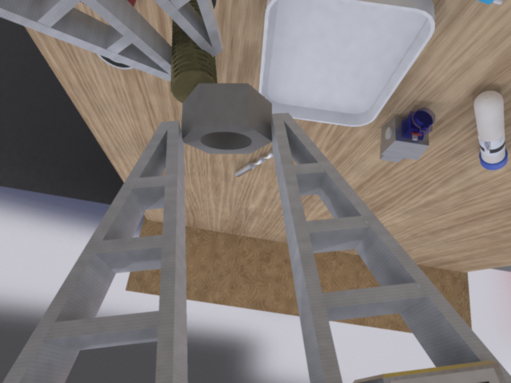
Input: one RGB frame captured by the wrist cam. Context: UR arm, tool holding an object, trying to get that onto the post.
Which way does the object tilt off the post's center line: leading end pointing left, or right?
Right

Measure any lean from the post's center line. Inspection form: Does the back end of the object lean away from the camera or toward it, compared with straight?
The back end leans 20° away from the camera.

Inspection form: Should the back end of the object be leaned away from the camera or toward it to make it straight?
The back end should be leaned 20° toward the camera.

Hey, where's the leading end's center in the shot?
(227, 102)

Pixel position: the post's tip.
(194, 90)

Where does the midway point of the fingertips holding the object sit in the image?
(226, 127)

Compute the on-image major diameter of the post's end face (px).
46 px

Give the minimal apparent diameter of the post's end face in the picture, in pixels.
35 px

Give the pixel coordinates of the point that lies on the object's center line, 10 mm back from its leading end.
(226, 140)

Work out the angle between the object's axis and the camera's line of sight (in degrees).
64°

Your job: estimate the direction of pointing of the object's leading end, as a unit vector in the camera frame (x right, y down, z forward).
[0.01, -0.98, 0.21]

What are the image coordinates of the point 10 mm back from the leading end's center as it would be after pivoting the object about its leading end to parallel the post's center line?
(230, 133)

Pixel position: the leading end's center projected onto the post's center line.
(194, 104)

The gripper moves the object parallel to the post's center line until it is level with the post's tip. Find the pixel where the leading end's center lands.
(225, 88)

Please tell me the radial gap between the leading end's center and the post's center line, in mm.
8 mm
